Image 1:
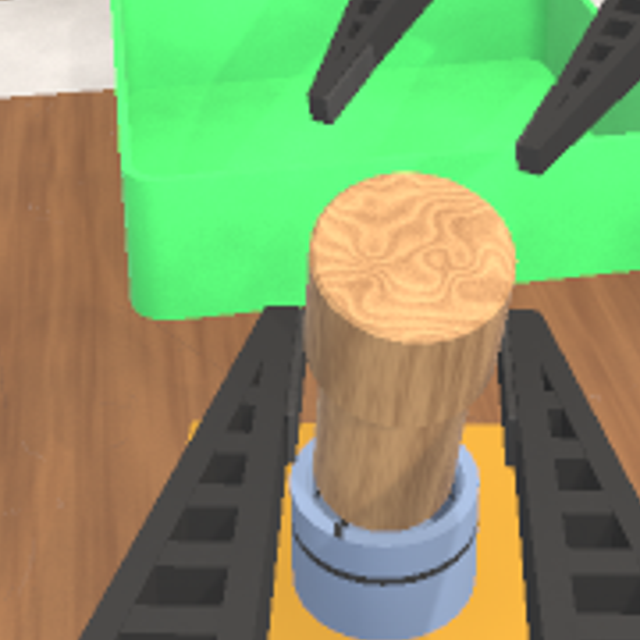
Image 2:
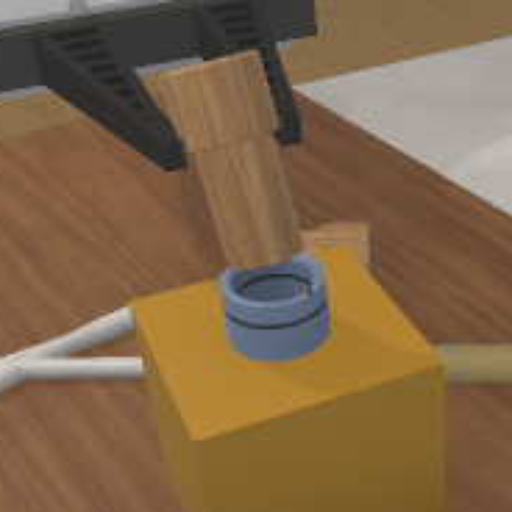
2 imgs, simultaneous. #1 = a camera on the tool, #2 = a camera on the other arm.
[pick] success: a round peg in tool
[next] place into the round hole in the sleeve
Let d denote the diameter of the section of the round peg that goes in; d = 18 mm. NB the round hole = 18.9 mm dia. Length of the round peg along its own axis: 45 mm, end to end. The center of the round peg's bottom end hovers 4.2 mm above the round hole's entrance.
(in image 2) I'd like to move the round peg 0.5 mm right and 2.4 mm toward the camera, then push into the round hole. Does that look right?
Not yet. Tilt the round peg's back end 9° right and 19° toward the camera, pivoting on its bottom. Then make that move, and slide it straight in.
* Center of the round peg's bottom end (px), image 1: (383, 464)
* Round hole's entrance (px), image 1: (384, 477)
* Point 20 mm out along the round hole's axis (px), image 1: (385, 350)
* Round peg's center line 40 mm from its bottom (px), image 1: (409, 280)
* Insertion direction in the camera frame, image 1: [-0.01, 0.92, 0.39]
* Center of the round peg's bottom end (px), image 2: (267, 257)
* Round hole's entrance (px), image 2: (272, 277)
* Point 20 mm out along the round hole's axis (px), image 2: (263, 202)
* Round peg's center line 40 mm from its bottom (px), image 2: (216, 86)
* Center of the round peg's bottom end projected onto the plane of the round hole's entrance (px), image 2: (269, 272)
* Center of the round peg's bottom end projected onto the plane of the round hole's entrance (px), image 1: (383, 490)
